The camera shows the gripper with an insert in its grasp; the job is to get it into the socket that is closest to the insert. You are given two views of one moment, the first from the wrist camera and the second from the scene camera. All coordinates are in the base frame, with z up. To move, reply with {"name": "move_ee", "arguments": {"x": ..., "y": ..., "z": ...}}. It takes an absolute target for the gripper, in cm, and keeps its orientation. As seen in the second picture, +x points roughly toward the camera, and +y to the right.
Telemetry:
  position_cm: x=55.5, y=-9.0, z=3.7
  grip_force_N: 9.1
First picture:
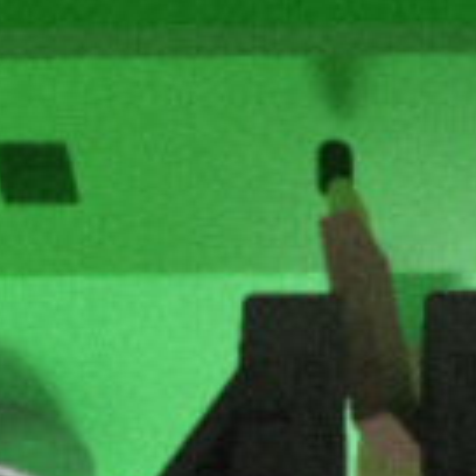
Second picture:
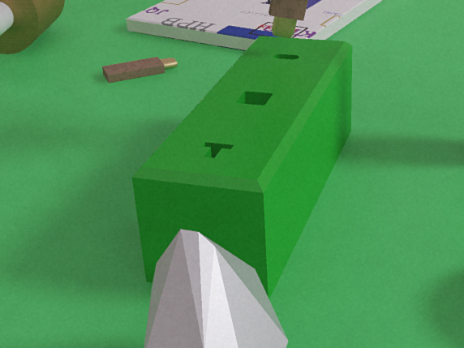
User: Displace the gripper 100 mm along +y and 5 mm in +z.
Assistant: {"name": "move_ee", "arguments": {"x": 55.5, "y": 1.0, "z": 4.2}}
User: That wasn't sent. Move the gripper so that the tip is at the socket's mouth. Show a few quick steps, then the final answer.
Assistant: Now at x=55.5, y=-9.0, z=3.7
Move by x=0.1, y=0.1, z=-0.6
x: 55.5 + 0.1 = 55.6
y: -9.0 + 0.1 = -8.9
z: 3.7 - 0.6 = 3.1
Answer: {"name": "move_ee", "arguments": {"x": 55.6, "y": -8.9, "z": 3.1}}
